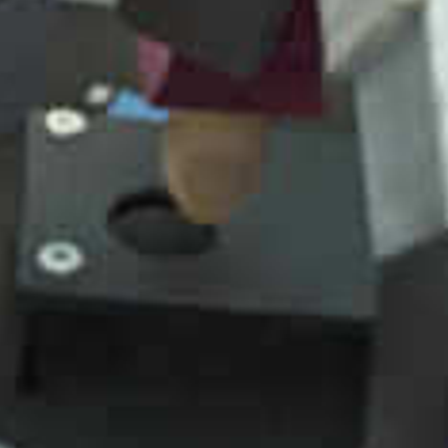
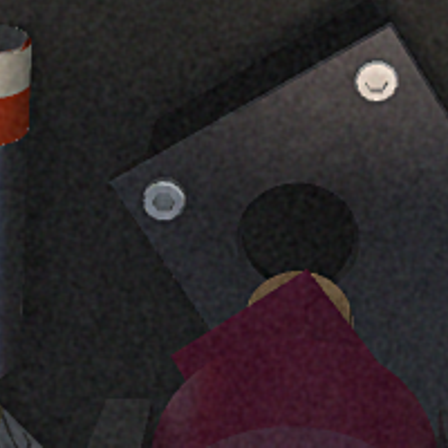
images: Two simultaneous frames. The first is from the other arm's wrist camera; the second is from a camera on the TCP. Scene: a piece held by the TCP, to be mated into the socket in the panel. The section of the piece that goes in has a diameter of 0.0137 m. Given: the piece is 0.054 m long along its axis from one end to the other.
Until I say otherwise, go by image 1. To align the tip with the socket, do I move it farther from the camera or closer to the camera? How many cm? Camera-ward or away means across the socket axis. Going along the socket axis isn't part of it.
farther, 0.19 cm
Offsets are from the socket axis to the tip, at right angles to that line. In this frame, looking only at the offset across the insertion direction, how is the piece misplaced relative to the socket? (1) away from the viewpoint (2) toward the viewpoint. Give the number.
2
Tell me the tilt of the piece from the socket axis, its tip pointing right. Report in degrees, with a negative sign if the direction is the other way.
0
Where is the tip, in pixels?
(204, 209)
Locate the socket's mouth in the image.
(164, 221)
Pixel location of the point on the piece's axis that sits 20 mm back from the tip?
(227, 87)
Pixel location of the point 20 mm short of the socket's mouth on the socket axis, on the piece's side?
(185, 102)
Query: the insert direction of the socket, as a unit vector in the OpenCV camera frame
[-0.05, 0.86, 0.51]
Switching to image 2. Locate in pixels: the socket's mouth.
(298, 240)
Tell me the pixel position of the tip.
(299, 293)
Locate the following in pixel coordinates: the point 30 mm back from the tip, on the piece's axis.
(295, 424)
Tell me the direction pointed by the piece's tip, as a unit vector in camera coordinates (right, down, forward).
[0.00, -0.24, 0.97]
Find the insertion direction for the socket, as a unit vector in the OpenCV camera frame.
[0.00, -0.24, 0.97]
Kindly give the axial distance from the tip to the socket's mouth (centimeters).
0.46 cm
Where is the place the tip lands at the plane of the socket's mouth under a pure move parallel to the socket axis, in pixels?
(299, 277)
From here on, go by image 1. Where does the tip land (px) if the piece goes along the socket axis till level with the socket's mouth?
(199, 236)
